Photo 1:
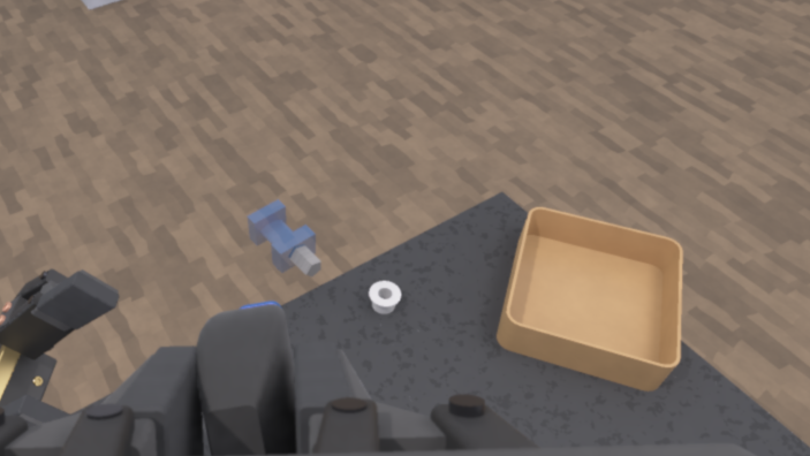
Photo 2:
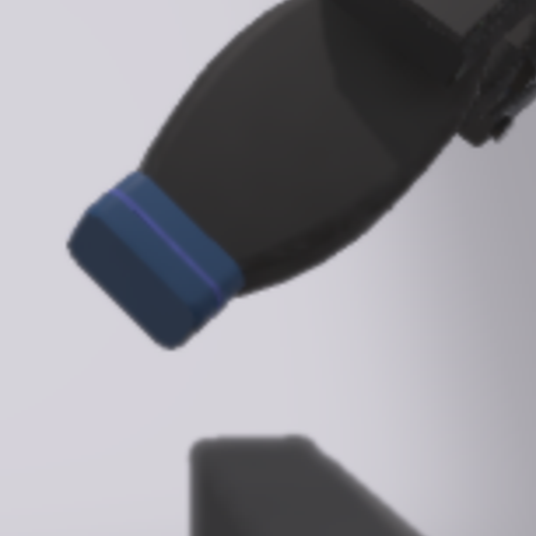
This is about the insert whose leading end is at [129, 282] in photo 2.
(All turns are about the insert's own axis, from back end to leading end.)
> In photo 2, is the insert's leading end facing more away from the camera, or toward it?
toward
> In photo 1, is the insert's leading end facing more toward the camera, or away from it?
away
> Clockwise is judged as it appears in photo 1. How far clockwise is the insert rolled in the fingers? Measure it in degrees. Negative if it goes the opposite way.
-9
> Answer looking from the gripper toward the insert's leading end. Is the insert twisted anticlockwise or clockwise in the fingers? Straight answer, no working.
anticlockwise
